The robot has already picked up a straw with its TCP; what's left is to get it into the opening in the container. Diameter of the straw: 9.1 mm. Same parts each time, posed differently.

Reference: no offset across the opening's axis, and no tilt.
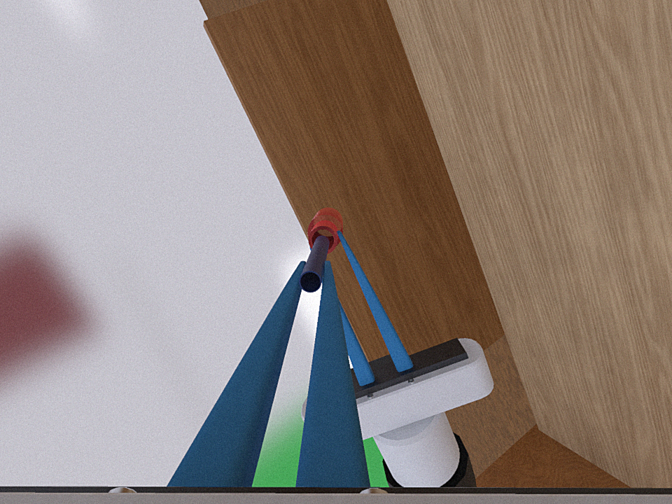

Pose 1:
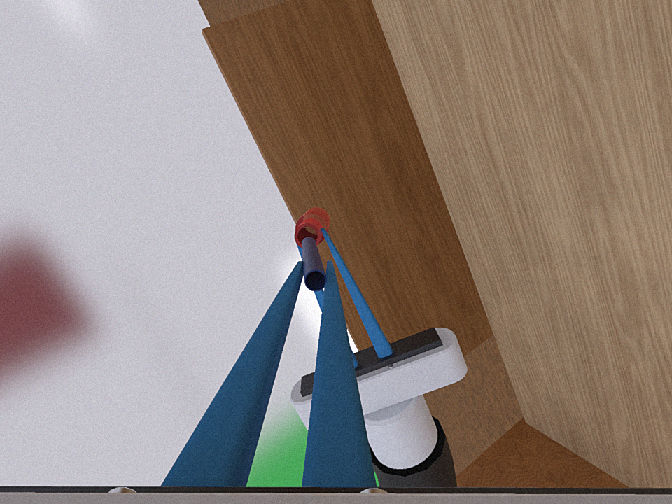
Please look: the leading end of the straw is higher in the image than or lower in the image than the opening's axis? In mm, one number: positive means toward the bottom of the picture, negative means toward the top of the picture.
-0.6
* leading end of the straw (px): (308, 244)
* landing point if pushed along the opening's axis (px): (313, 235)

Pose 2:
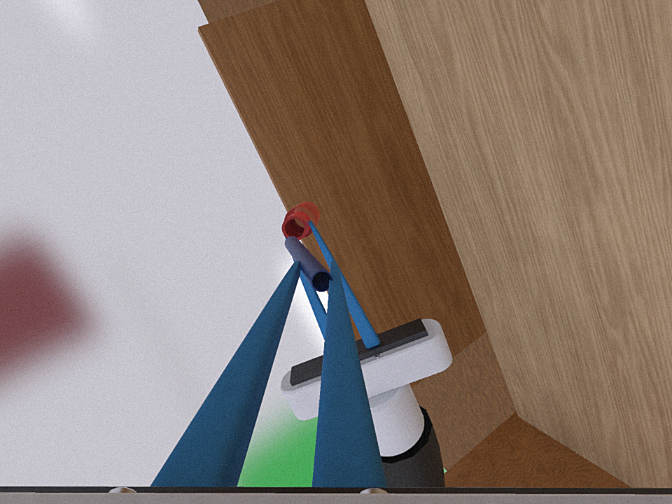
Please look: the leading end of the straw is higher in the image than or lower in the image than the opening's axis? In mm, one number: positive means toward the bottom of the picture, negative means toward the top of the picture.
3.0
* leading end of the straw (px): (291, 243)
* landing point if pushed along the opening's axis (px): (299, 232)

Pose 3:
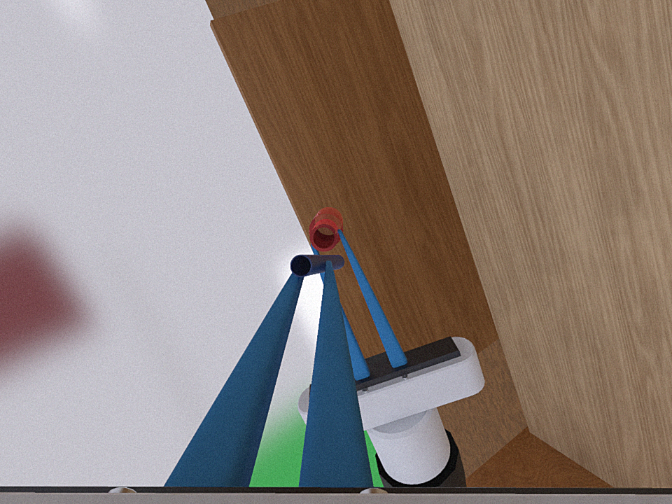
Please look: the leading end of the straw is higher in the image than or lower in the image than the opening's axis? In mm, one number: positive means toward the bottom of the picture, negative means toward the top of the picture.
12.1
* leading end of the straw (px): (337, 262)
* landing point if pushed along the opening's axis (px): (337, 255)

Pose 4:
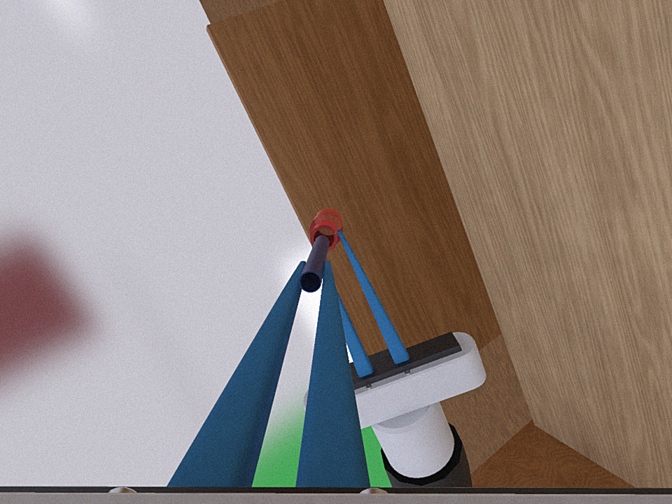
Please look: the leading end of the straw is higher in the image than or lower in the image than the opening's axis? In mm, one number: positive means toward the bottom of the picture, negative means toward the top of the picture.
-1.4
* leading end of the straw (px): (322, 242)
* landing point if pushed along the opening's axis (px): (324, 236)

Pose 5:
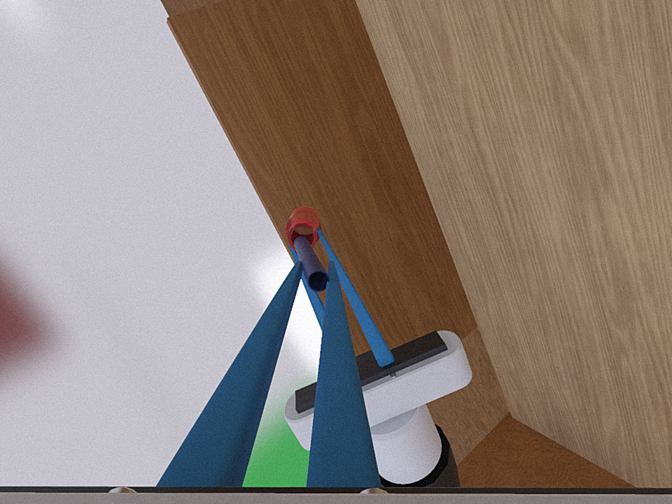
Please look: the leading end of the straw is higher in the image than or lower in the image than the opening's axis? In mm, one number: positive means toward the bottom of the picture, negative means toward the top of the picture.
2.4
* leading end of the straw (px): (301, 243)
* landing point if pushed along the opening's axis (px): (301, 241)

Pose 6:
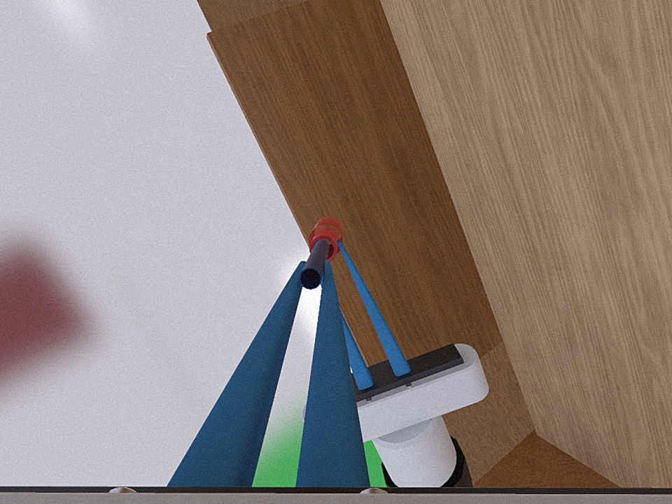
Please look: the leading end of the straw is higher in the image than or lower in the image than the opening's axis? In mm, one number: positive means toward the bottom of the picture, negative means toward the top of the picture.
-5.1
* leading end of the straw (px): (322, 246)
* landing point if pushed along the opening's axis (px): (323, 242)

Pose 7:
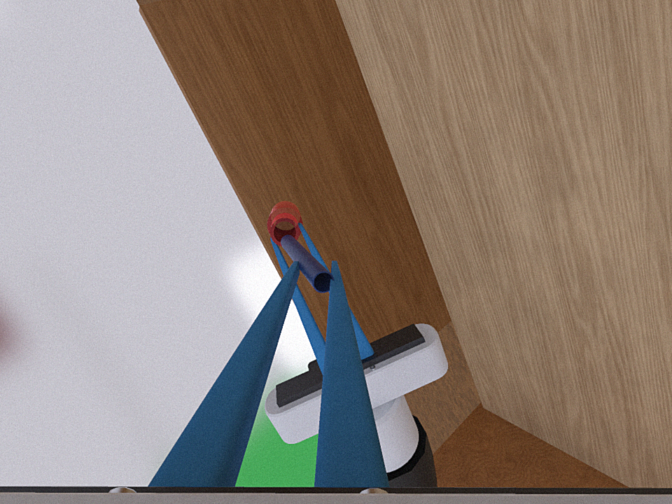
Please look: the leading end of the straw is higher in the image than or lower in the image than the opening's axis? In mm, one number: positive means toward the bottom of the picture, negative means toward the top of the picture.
4.3
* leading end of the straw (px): (288, 242)
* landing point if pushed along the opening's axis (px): (288, 238)
